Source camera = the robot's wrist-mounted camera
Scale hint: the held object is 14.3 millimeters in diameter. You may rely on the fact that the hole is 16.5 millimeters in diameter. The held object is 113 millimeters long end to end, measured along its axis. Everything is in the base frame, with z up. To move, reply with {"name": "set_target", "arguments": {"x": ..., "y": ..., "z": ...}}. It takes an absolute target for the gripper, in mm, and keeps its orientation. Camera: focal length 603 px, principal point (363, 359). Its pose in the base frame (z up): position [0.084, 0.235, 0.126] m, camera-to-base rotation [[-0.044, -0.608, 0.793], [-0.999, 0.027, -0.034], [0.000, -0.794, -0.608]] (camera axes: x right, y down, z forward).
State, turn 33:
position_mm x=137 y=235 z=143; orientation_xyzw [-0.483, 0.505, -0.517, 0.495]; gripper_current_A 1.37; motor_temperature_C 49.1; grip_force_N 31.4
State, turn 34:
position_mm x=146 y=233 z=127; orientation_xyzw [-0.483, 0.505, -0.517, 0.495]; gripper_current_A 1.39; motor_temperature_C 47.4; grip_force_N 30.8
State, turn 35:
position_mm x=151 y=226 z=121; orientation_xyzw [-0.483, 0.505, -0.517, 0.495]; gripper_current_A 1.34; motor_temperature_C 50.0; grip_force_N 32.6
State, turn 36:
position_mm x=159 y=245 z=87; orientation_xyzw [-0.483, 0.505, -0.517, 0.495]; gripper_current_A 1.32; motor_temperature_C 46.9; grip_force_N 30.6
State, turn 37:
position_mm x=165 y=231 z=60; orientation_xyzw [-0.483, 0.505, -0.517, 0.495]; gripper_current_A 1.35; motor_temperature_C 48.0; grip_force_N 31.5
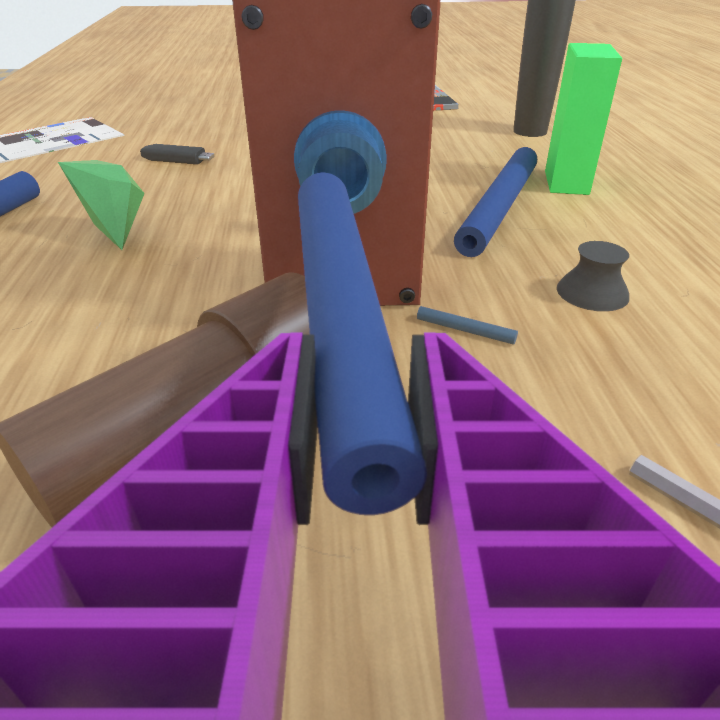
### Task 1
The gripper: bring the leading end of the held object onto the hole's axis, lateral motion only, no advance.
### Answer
{"name": "set_target", "arguments": {"x": 165, "y": 226, "z": 61}}
